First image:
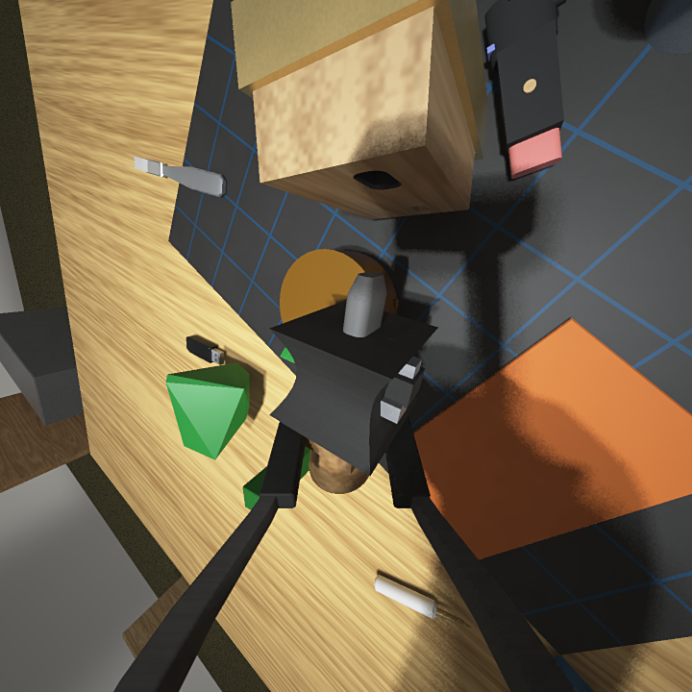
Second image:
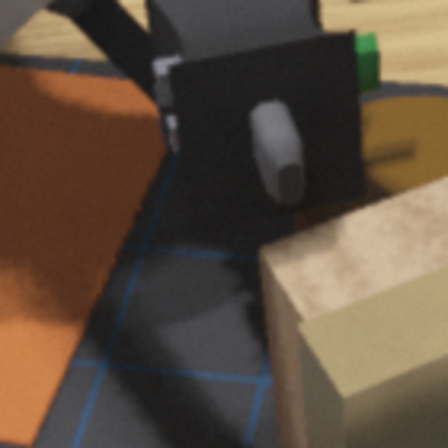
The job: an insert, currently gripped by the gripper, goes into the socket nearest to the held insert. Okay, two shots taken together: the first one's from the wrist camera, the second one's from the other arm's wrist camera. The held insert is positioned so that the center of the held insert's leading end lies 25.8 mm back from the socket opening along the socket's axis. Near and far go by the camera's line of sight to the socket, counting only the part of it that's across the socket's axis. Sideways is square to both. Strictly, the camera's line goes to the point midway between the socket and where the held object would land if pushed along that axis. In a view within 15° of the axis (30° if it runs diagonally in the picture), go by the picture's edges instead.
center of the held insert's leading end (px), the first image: (371, 274)
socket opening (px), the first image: (378, 181)
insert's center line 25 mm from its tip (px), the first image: (359, 347)
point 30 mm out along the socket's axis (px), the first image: (375, 287)
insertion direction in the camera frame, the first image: [-0.01, -0.97, -0.26]
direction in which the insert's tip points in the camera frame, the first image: [0.12, -0.90, -0.42]
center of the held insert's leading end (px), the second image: (290, 184)
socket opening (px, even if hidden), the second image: (347, 278)
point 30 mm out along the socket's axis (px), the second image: (282, 183)
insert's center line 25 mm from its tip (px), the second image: (263, 114)
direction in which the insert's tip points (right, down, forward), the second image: [0.26, 0.59, -0.77]
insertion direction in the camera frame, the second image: [0.45, 0.60, -0.67]
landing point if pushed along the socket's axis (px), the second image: (347, 266)
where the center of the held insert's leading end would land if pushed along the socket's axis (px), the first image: (372, 178)
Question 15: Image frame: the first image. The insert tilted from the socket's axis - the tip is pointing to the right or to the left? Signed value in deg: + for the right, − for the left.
+8
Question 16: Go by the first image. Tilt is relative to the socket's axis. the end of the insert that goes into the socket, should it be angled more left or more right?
left
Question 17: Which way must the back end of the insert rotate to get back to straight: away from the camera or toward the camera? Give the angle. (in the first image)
Toward the camera, 9°
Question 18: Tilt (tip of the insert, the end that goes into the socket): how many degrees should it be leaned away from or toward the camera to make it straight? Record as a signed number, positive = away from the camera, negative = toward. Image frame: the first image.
9°
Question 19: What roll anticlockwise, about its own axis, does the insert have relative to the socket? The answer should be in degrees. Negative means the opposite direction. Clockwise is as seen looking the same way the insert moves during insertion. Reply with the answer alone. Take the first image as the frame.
+1
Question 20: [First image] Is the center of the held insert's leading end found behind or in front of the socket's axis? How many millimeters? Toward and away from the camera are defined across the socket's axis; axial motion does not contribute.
in front, 3 mm
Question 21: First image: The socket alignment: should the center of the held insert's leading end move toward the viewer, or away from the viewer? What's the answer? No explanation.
away
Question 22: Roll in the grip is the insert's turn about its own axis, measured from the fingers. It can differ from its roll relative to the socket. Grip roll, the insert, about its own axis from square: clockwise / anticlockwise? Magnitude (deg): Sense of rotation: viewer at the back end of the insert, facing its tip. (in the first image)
anticlockwise, 32°
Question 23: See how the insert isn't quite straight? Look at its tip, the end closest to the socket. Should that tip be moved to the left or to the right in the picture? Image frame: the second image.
Right
